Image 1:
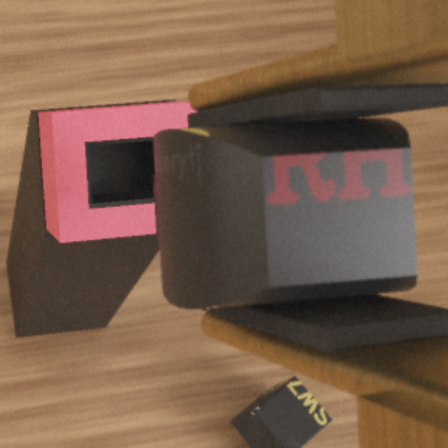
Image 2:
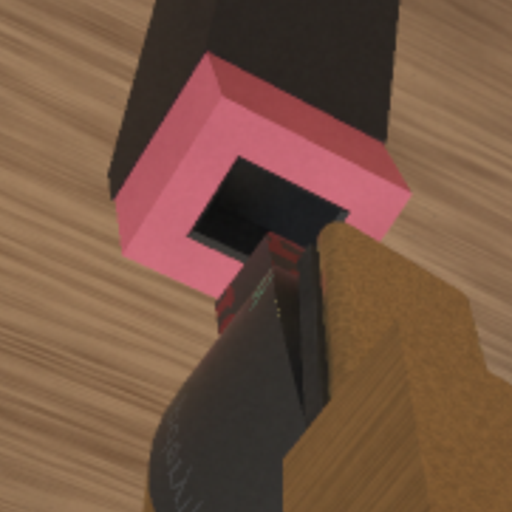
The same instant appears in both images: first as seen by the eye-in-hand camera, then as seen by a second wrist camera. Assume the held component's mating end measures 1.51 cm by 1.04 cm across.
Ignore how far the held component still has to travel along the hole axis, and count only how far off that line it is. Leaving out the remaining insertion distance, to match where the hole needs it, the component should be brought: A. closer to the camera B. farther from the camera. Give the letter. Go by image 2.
B
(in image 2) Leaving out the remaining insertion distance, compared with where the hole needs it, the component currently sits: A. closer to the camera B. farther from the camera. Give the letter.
A
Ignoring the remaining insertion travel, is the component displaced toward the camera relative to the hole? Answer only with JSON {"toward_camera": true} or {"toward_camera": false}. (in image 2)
{"toward_camera": true}
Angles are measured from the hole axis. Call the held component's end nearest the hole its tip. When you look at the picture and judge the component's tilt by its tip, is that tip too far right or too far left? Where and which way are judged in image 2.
The tip is too far right.
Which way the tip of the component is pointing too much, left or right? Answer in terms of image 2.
It points too much to the right.
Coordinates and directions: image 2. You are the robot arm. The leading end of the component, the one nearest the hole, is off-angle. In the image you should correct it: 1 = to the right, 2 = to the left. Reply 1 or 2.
2
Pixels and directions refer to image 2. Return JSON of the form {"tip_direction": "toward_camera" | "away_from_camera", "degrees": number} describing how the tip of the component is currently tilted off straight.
{"tip_direction": "toward_camera", "degrees": 4}
